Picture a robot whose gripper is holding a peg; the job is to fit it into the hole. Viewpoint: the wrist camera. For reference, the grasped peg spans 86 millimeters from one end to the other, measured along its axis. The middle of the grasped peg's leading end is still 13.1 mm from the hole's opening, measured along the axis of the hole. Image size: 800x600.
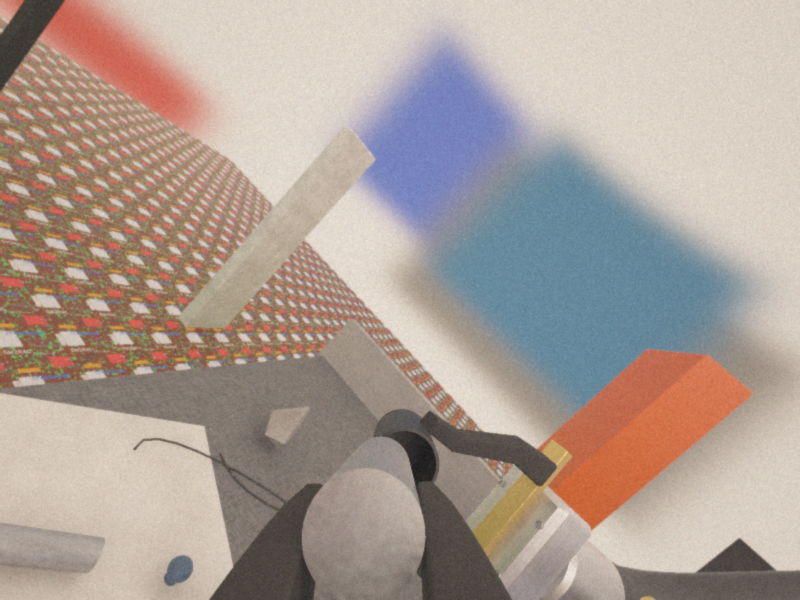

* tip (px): (380, 467)
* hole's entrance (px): (404, 463)
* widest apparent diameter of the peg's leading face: 63 px
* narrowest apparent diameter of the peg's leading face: 58 px
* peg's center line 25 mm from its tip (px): (377, 478)
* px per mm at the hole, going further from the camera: 2.4
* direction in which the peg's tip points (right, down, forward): [-0.01, 0.26, 0.97]
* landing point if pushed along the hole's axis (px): (381, 457)
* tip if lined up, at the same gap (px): (405, 474)
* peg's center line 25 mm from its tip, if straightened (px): (378, 491)
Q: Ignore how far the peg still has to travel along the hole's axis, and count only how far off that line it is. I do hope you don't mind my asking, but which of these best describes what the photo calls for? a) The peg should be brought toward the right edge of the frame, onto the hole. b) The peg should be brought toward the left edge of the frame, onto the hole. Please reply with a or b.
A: a
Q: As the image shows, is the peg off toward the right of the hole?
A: No
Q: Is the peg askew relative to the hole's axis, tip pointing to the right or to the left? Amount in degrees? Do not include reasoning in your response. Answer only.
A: 0°
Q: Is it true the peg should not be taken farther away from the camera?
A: No
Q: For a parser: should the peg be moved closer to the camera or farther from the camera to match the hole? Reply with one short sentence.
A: It should be moved farther from the camera.
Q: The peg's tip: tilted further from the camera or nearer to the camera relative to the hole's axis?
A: further
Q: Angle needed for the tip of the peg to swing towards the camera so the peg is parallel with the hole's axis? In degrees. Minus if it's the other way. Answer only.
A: 10
